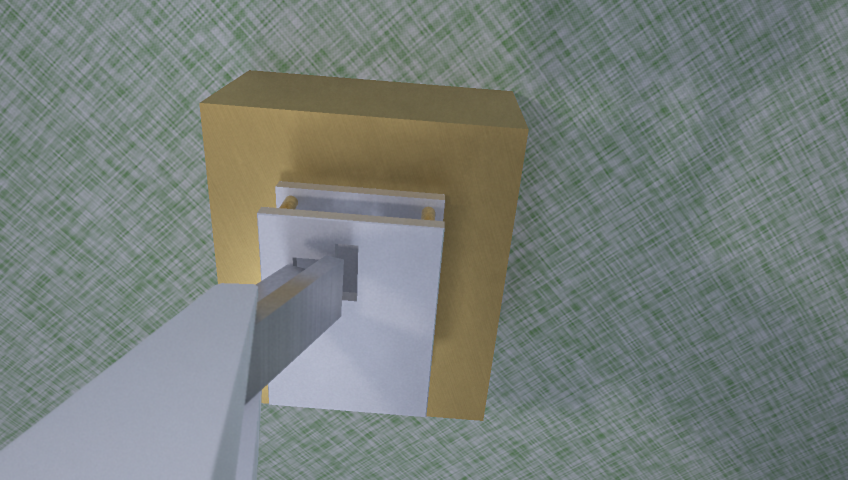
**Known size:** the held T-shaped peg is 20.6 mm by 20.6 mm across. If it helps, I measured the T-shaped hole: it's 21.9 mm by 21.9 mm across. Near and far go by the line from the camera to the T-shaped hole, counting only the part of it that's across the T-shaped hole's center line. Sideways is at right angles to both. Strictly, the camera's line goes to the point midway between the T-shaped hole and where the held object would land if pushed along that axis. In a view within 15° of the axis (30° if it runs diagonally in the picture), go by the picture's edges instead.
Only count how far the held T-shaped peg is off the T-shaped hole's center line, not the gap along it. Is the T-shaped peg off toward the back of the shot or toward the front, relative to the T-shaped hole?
Toward the back
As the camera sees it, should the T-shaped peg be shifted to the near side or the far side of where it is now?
the near side
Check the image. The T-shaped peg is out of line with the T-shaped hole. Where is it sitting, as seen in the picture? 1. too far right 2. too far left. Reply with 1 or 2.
2
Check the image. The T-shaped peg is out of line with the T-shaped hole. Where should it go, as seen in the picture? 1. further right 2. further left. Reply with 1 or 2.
1
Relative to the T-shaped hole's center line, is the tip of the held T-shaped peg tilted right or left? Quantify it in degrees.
19° right
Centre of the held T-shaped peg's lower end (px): [314, 281]
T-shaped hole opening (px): [325, 271]
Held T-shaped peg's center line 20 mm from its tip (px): [281, 306]
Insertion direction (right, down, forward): [0.04, -0.45, 0.89]
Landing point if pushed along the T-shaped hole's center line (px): [317, 274]
